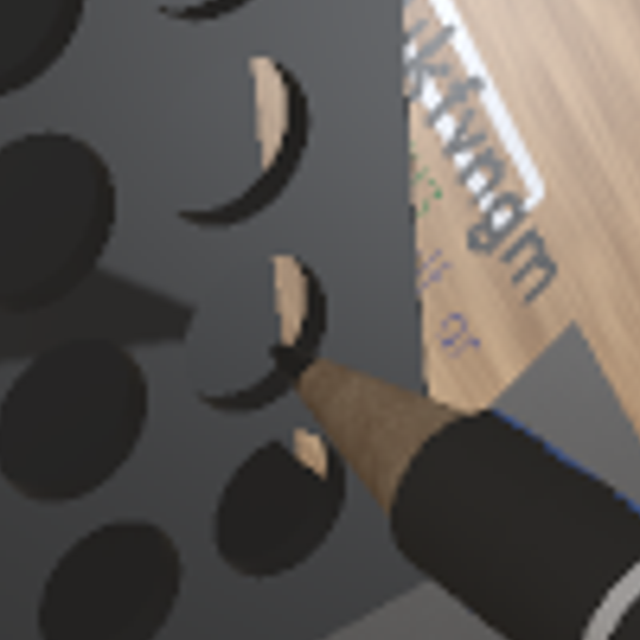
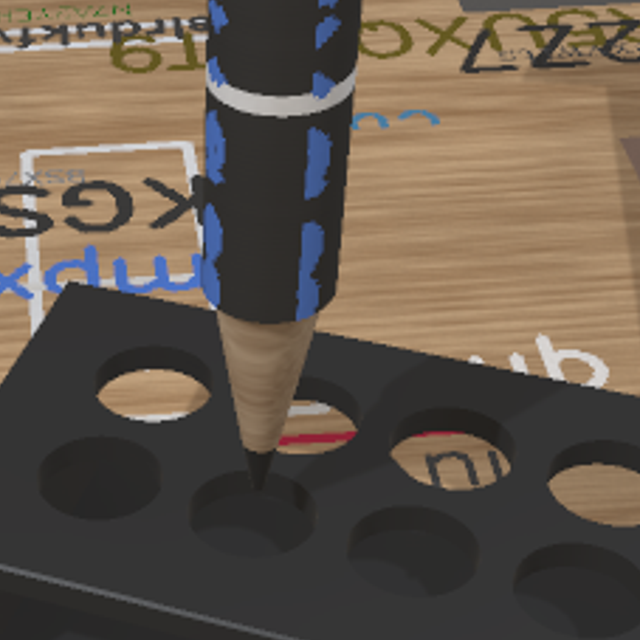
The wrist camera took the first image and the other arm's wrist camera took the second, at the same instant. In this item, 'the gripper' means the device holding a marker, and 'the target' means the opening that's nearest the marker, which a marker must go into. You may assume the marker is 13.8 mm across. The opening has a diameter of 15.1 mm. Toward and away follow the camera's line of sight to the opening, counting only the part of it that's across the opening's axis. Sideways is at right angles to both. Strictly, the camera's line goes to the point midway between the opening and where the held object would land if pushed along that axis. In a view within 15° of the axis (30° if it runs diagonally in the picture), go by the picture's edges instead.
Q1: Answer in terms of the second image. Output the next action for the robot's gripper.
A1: It's lined up and straight, so push it straight in.
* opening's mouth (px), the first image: [256, 335]
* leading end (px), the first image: [276, 349]
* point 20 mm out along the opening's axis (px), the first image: [384, 430]
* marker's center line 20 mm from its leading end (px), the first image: [408, 450]
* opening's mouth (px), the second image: [252, 512]
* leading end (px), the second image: [257, 487]
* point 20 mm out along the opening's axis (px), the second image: [260, 372]
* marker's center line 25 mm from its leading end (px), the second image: [268, 301]
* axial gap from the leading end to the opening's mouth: 3.8 mm
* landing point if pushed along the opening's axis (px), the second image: [256, 512]
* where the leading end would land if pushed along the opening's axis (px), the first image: [253, 332]
